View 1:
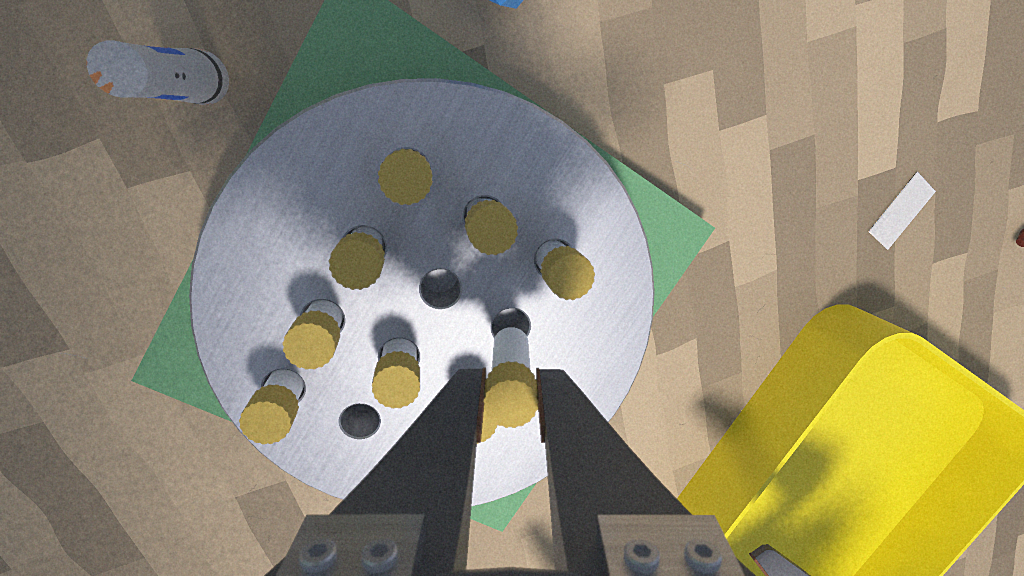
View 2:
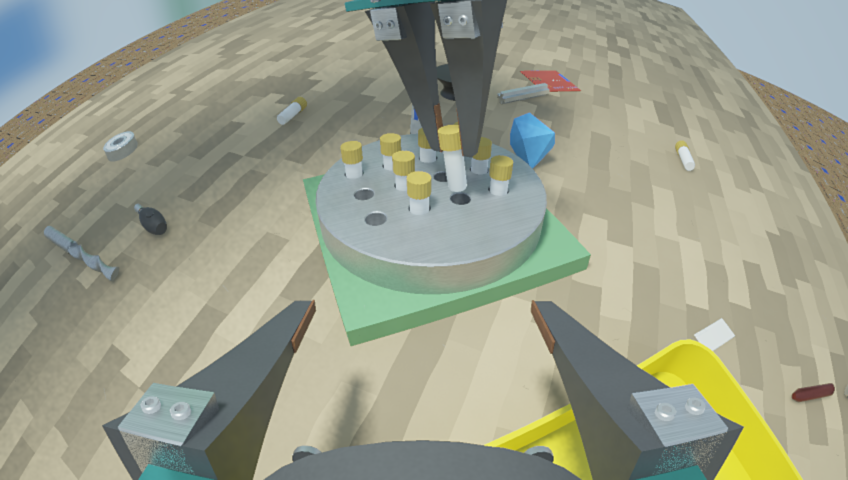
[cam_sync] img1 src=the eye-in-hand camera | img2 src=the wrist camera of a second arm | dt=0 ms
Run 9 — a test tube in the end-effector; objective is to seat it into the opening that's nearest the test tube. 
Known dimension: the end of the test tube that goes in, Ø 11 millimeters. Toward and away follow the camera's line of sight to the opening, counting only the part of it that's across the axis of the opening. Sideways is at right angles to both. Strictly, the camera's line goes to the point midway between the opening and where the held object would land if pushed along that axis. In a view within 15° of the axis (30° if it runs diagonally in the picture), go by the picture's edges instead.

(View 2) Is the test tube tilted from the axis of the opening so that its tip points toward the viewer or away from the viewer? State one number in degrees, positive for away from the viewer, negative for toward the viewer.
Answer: -3
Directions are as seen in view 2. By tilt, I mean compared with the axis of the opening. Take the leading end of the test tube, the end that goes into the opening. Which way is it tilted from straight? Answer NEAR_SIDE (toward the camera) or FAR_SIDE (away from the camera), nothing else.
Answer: NEAR_SIDE
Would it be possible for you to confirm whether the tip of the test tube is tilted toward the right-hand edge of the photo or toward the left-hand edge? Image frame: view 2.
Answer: It is tilted toward the right-hand edge.
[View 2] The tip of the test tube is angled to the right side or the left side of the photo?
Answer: It is angled to the right side.
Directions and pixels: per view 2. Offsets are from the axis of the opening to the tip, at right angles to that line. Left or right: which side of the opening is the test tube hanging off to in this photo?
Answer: left
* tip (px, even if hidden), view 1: [511, 342]
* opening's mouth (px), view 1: [510, 326]
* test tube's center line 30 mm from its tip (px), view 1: [511, 390]
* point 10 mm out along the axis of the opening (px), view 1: [515, 338]
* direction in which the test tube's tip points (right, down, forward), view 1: [0.00, -0.32, 0.95]
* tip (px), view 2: [457, 187]
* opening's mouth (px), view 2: [460, 198]
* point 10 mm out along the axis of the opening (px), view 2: [461, 184]
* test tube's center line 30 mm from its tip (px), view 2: [451, 141]
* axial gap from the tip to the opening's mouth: 8.3 mm
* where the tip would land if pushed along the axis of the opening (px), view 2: [457, 199]
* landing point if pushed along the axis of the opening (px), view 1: [507, 332]
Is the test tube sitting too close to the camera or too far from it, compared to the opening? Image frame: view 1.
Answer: Too far
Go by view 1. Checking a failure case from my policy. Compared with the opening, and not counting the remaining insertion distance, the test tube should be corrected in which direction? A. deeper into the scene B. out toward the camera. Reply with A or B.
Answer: B
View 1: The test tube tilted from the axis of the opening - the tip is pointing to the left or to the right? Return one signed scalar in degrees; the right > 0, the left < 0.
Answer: +9
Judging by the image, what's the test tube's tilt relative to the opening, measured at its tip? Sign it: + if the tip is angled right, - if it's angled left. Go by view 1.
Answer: 9°
